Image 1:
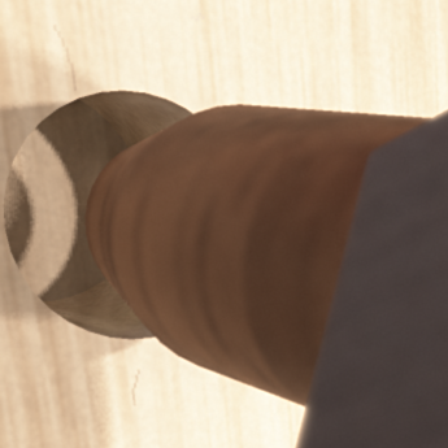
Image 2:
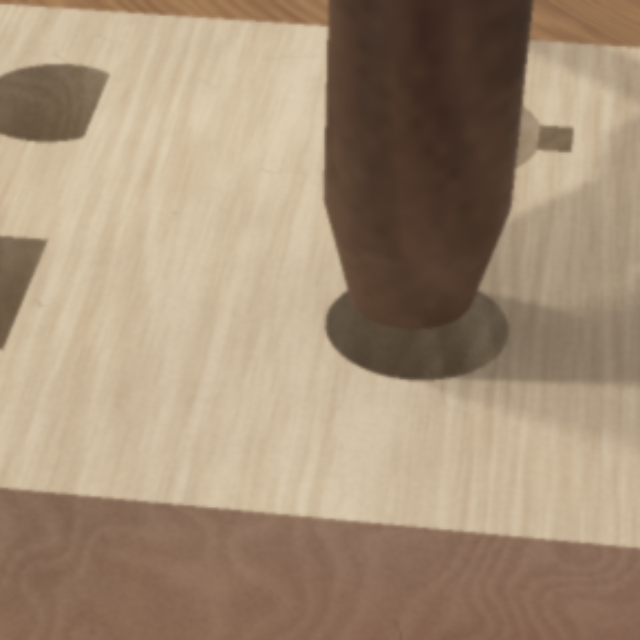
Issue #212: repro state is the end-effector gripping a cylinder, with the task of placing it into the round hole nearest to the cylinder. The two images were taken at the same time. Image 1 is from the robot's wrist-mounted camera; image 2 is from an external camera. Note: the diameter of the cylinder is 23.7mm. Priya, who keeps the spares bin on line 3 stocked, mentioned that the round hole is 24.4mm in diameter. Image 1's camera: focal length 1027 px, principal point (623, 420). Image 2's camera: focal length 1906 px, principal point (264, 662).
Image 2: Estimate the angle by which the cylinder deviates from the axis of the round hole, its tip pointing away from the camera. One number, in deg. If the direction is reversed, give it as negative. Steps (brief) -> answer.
If it were straight, the cylinder would be seen about 56° from end-on
It's seen about 56° from end-on
Its rear end leans 56 - 56 = 0°
=> 0

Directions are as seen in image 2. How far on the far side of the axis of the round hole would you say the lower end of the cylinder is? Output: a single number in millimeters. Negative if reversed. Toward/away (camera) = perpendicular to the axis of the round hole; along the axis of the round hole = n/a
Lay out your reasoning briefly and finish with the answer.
Image 2: tip at (411, 293), round hole at (416, 325)
Image 1: tip at (172, 225), round hole at (137, 218)
Let g be the gap along the axis, d the offset away from image 2's camera, and s the offset to the right in image 2
s ≈ -1.0 mm
In image 2 it looks 4.1 mm out along the axis: 0.82 g + 0.57 d = 4.1
In image 1 it looks -0.1 mm across the axis (down is positive): 0.94 d + 0.34 s = -0.1
Solving: g = 4.8 mm, d = 0.3 mm
=> +0.3
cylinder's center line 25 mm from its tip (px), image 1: (321, 258)
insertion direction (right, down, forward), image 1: [-0.76, -0.23, 0.61]
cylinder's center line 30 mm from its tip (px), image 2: (424, 81)
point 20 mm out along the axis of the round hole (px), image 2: (425, 192)
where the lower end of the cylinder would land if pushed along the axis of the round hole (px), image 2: (409, 324)
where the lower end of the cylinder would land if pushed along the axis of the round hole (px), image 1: (148, 220)

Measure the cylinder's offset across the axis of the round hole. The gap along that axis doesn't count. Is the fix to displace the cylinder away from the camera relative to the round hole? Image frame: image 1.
No

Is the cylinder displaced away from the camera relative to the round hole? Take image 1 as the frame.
Yes

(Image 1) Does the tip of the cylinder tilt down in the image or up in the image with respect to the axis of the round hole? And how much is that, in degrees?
0°

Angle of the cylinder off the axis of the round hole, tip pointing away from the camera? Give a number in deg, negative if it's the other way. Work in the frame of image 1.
0
